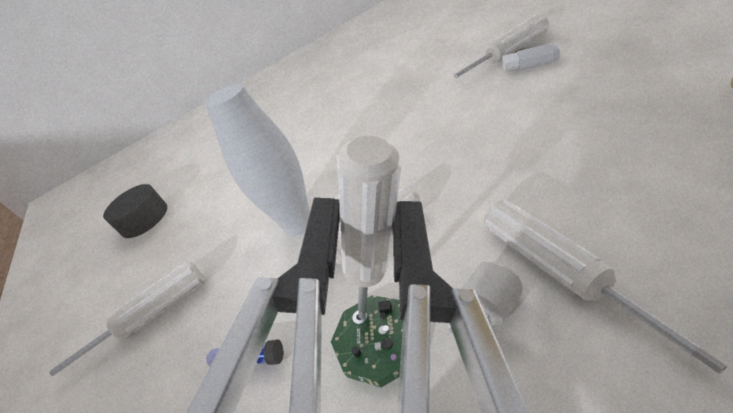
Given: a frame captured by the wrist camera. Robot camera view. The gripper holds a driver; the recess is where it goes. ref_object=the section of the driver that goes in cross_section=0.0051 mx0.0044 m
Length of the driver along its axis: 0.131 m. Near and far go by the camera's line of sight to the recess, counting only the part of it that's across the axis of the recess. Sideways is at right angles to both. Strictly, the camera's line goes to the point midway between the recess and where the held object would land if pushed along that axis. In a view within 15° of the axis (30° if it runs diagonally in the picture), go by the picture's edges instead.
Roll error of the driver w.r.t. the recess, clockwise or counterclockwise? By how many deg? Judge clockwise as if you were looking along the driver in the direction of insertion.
Hard to tell from this view: somewhere between 15° clockwise and 19° counterclockwise. I'd look again from closer, or from another side.

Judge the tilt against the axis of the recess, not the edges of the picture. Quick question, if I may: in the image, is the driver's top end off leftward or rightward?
It is off 13° rightward.

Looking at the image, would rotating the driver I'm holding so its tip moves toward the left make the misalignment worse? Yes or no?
Yes

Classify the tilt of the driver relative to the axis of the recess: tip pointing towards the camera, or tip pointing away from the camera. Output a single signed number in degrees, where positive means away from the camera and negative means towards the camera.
14

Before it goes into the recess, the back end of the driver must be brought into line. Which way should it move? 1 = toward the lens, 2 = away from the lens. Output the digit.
2

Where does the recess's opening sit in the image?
(359, 316)

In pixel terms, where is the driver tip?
(362, 315)

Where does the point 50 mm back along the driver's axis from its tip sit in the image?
(363, 272)

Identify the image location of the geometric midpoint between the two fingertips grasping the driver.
(366, 208)

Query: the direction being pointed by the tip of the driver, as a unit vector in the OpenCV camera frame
[0.03, 0.66, 0.75]

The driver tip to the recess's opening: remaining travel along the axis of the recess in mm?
0.8 mm

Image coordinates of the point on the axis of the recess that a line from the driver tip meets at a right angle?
(359, 315)

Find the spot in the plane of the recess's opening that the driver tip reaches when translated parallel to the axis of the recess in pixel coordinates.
(362, 316)

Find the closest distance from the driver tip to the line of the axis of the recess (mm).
1.8 mm

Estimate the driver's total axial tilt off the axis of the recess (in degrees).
19°
